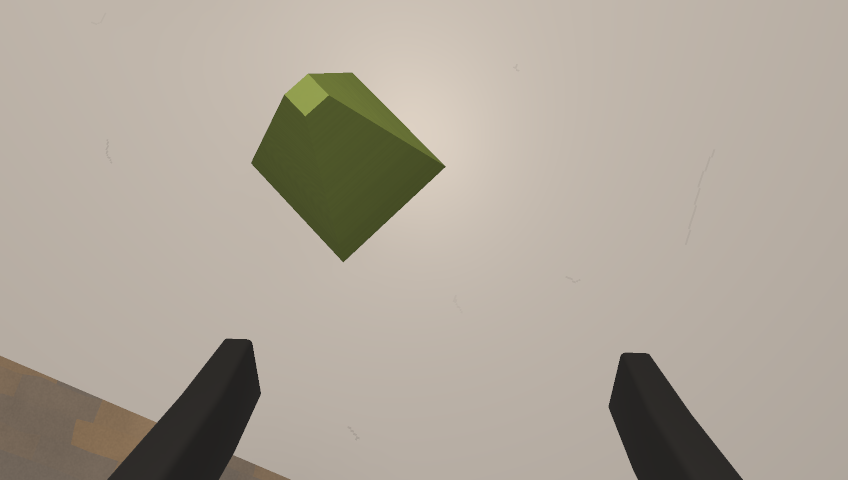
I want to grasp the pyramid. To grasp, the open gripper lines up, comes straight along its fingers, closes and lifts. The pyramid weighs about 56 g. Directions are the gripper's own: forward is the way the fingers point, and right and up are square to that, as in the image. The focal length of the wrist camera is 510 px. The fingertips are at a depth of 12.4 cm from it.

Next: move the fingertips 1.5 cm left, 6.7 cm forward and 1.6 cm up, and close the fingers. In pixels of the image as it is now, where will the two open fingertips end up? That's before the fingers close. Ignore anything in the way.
(271, 202) and (521, 209)

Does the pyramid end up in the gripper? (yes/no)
no

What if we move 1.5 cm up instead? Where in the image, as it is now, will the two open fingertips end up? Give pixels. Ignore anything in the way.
(248, 318) and (626, 330)

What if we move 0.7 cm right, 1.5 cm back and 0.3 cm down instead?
(268, 426) and (666, 442)
